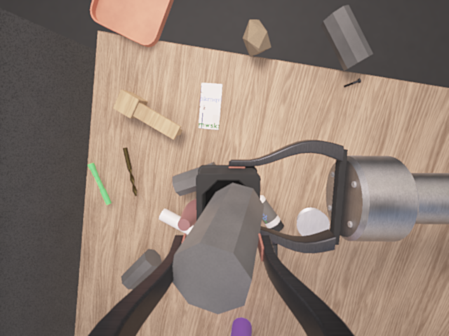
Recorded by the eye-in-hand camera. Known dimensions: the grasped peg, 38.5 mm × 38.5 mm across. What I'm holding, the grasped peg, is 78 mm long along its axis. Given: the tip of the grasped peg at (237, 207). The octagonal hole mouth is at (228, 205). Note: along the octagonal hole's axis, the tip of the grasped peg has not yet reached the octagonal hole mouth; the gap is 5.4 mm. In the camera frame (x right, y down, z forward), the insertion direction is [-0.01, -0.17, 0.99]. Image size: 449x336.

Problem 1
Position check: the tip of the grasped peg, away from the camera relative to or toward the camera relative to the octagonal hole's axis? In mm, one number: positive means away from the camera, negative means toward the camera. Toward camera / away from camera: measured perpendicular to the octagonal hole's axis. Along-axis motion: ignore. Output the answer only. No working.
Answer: 1.2
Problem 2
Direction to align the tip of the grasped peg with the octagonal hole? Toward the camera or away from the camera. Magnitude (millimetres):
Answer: 1.2 mm toward
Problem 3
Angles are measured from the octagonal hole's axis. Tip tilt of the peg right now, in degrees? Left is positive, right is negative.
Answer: -14°
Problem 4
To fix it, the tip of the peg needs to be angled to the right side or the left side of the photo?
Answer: It needs to be angled to the left side.
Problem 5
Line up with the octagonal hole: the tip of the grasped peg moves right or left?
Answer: Left
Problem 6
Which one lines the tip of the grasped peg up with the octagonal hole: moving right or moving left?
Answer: Left
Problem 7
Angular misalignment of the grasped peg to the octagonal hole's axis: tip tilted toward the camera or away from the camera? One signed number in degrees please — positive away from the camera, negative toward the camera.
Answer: -6
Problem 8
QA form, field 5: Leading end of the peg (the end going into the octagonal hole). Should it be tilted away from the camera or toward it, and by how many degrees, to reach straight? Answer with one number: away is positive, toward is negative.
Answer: 6°
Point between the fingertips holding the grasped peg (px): (222, 239)
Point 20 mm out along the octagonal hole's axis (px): (228, 214)
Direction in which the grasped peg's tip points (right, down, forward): [0.22, -0.29, 0.93]
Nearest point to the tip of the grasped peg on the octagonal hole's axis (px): (228, 207)
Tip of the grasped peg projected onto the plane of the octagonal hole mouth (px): (237, 205)
